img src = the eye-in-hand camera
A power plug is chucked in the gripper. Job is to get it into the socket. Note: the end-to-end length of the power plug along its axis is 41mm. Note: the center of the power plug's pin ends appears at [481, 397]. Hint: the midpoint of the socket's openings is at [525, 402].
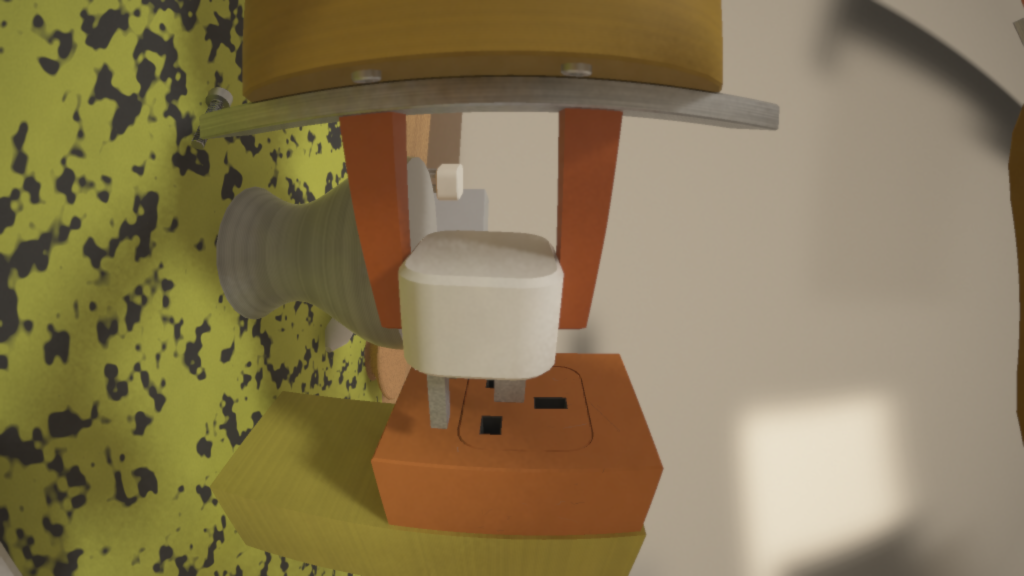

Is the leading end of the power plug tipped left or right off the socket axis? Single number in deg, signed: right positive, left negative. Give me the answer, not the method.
-2
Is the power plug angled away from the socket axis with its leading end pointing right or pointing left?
left
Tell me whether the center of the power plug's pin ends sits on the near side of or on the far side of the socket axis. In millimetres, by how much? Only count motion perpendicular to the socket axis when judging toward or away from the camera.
near side, 9 mm
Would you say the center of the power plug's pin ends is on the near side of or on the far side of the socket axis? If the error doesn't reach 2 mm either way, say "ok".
near side
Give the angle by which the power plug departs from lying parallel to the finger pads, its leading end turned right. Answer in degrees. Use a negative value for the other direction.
-3
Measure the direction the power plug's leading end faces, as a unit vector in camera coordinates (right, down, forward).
[-0.04, 0.93, 0.37]
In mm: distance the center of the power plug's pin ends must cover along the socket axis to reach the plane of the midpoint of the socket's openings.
8 mm
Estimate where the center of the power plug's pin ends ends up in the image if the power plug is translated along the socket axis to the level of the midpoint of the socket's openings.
[481, 420]
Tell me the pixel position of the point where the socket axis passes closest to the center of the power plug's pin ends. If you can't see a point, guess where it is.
[526, 380]
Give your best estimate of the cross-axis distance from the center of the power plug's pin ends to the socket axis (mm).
15 mm
